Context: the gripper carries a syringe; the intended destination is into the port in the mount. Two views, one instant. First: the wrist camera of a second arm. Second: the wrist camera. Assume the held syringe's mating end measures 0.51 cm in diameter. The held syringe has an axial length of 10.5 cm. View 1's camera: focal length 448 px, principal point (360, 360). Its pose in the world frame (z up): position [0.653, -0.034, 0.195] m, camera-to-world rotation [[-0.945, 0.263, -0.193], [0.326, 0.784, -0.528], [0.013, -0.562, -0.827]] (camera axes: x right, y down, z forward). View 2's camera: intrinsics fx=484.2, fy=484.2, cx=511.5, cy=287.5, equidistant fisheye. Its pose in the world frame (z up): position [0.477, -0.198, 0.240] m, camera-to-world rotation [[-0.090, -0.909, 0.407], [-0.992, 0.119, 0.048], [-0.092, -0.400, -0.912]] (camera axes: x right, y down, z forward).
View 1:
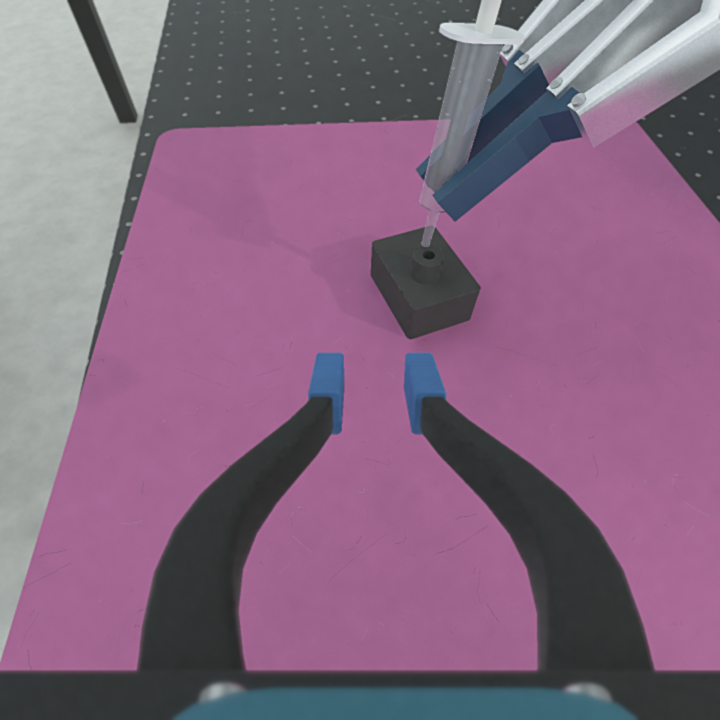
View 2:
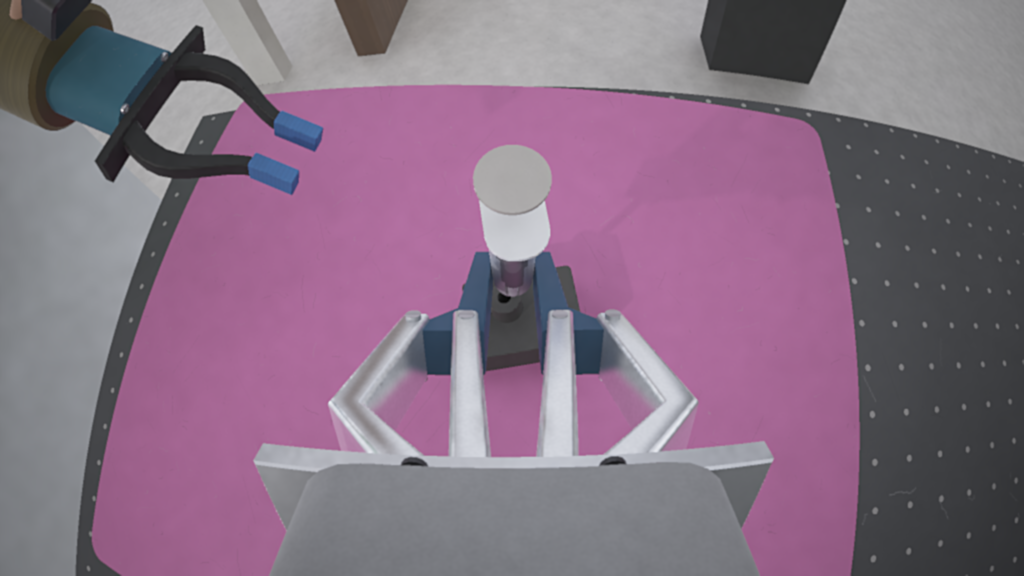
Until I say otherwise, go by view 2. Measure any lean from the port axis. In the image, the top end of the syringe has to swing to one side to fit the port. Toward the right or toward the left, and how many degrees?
Toward the left, 3°

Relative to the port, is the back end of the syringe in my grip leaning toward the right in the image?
Yes

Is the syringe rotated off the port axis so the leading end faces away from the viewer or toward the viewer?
Away

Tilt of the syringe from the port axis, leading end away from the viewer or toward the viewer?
Away

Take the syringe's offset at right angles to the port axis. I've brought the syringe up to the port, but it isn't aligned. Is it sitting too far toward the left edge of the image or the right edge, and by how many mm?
The right edge, 4.4 mm

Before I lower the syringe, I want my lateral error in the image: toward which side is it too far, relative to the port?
The right.

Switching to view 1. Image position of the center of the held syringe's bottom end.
(425, 244)

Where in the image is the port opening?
(428, 255)

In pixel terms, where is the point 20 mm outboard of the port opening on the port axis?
(434, 222)

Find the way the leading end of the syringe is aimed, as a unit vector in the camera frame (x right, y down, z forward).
[-0.12, 0.65, 0.75]

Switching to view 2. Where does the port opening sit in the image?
(504, 297)

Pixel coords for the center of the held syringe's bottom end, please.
(512, 292)

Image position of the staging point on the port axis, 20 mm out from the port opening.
(498, 278)

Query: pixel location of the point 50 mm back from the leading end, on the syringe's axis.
(512, 253)

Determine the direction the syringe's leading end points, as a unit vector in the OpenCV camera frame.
[0.00, 0.28, 0.96]

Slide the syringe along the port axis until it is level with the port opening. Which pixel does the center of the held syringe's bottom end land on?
(513, 295)

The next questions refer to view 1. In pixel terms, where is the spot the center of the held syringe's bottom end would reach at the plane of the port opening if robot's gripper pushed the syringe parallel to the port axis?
(424, 249)

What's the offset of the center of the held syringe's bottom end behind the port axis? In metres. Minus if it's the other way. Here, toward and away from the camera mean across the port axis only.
+0.0035

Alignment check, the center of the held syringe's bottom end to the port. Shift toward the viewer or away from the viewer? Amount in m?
Toward, 0.0035 m

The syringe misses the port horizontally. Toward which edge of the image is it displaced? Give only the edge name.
left

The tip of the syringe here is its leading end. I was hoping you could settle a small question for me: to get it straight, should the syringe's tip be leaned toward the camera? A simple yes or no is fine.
No

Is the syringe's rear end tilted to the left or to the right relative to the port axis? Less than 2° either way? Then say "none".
Right
